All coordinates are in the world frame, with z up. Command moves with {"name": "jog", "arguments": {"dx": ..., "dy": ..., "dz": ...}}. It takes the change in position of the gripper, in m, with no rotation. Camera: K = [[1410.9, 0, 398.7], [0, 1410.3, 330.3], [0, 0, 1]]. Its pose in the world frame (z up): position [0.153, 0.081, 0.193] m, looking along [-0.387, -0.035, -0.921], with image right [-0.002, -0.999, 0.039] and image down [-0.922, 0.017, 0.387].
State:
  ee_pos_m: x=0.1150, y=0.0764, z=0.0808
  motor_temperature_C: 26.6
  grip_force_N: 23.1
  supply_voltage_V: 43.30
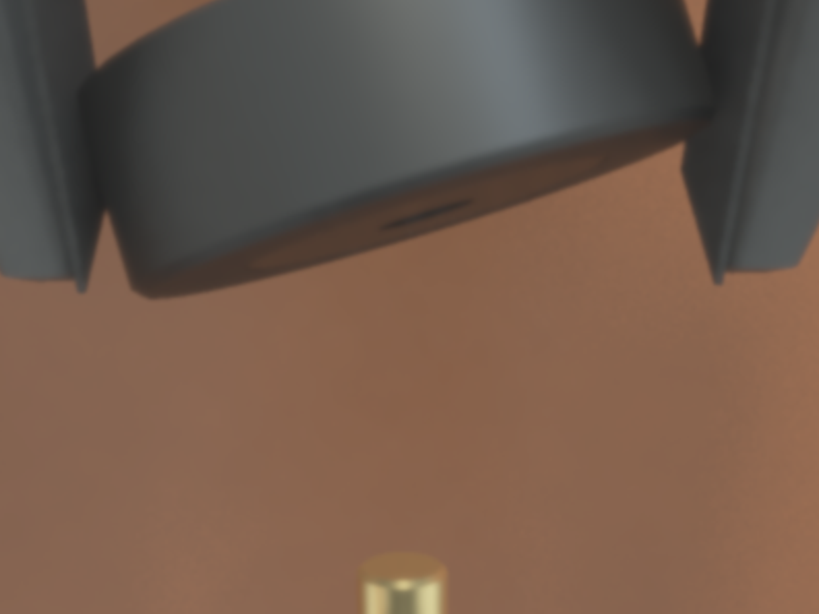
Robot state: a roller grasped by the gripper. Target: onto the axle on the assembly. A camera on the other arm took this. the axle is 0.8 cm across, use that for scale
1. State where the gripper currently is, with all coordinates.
x=0.1150, y=0.0764, z=0.0808
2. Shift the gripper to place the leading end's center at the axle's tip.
{"name": "jog", "arguments": {"dx": -0.0307, "dy": 0.0023, "dz": 0.0053}}
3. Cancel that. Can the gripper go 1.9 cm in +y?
{"name": "jog", "arguments": {"dx": 0.0000, "dy": 0.0190, "dz": 0.0000}}
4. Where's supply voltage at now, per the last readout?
43.30 V
